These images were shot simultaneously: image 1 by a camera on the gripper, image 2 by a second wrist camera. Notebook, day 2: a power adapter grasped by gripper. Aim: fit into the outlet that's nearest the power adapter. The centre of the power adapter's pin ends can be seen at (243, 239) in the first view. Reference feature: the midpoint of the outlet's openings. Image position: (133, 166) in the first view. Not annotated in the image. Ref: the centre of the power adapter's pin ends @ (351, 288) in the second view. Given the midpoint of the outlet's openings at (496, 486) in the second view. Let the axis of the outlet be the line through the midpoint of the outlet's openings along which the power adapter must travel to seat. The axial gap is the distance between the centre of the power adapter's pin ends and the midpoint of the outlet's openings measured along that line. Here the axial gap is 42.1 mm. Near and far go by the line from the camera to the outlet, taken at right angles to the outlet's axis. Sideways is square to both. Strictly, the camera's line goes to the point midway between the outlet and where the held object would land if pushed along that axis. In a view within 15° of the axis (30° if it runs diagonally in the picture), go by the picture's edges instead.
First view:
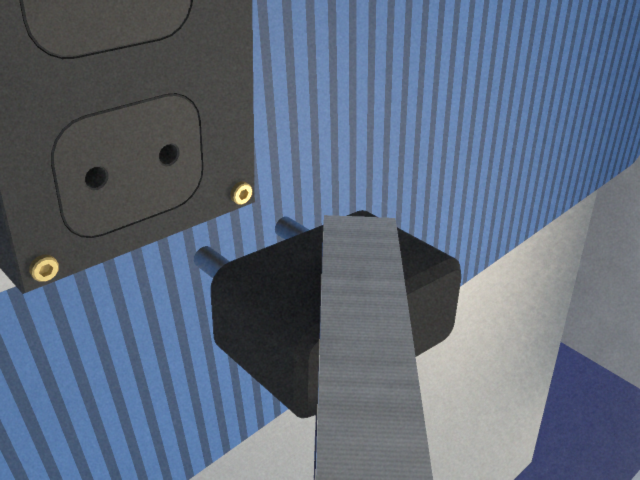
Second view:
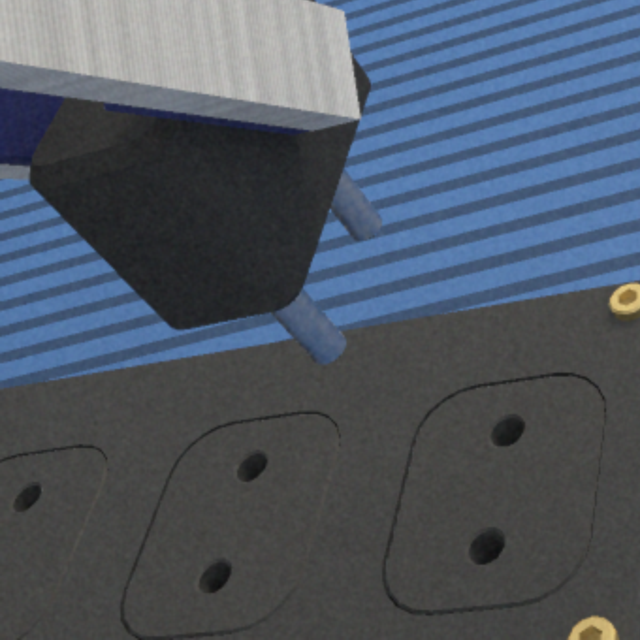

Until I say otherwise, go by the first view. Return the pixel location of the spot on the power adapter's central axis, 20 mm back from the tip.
(308, 284)
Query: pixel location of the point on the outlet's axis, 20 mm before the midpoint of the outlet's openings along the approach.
(181, 200)
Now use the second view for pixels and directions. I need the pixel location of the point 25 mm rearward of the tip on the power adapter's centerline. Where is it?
(232, 143)
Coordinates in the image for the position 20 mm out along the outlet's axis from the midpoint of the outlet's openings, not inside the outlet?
(436, 399)
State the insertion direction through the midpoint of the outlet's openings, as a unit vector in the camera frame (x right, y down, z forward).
[0.34, 0.70, 0.63]
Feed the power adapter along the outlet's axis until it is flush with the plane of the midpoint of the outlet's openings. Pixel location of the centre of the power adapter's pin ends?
(488, 487)
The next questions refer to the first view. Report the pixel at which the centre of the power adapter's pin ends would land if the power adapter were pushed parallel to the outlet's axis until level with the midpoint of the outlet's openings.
(133, 161)
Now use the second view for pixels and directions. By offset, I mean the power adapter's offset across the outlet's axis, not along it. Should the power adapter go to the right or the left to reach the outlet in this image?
The right
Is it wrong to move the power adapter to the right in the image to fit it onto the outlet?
No
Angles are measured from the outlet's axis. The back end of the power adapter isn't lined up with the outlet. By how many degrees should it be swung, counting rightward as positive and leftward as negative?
+4°
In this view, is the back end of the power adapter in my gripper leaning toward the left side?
Yes
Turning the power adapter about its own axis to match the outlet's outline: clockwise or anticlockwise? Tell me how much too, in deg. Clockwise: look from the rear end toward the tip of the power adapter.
Anticlockwise, 1°
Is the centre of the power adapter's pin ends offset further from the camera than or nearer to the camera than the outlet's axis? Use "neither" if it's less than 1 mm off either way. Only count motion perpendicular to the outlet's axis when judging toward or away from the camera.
neither
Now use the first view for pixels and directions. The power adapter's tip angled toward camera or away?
away
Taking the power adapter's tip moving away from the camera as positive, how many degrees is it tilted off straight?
4°
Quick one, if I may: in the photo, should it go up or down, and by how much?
Down, 0.8 mm
